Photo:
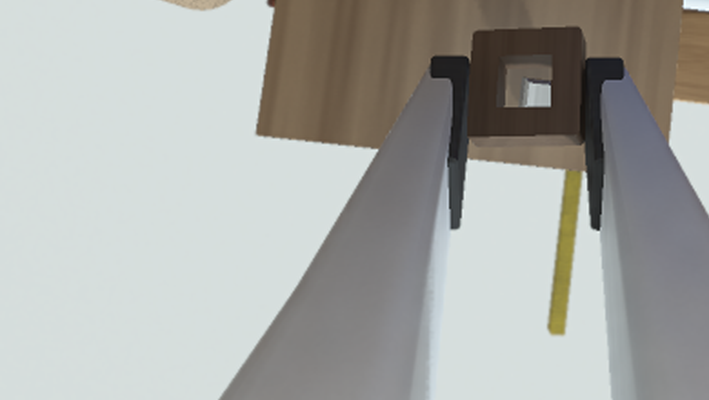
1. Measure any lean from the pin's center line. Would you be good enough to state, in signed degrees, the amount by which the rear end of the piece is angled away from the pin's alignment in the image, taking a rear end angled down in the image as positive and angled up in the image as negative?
-21°

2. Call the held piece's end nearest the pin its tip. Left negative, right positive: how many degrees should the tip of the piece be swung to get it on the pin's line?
-13°

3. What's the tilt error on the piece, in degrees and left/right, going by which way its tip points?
13° right

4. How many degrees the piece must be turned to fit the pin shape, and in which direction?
6° clockwise

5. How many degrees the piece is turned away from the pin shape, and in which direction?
6° counterclockwise

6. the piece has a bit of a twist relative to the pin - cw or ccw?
ccw

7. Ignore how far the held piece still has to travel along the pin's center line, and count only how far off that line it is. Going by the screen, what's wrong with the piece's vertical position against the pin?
It's high

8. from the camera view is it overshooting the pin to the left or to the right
to the left

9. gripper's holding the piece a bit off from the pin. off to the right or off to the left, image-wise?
to the left
